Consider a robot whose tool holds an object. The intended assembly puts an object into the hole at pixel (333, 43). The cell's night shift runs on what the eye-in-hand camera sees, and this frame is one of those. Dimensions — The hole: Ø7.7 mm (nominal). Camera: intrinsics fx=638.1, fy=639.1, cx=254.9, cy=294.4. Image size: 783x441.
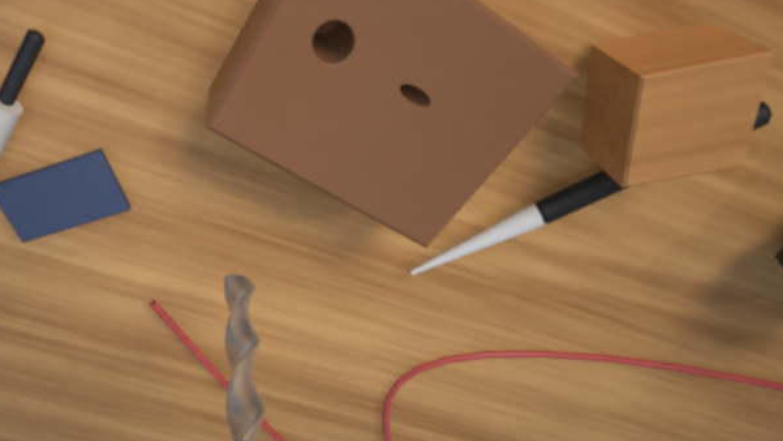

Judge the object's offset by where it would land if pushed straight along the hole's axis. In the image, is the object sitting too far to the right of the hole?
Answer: No

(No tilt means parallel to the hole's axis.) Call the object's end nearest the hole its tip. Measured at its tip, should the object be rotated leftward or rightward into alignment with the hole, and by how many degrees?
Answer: Rightward, 2°

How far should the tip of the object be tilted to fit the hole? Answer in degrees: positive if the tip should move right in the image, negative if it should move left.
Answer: +2°

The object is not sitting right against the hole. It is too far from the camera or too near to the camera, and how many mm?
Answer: Too far from the camera, by 46.5 mm.

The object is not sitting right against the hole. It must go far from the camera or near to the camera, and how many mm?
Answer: Near to the camera, by 46.5 mm.
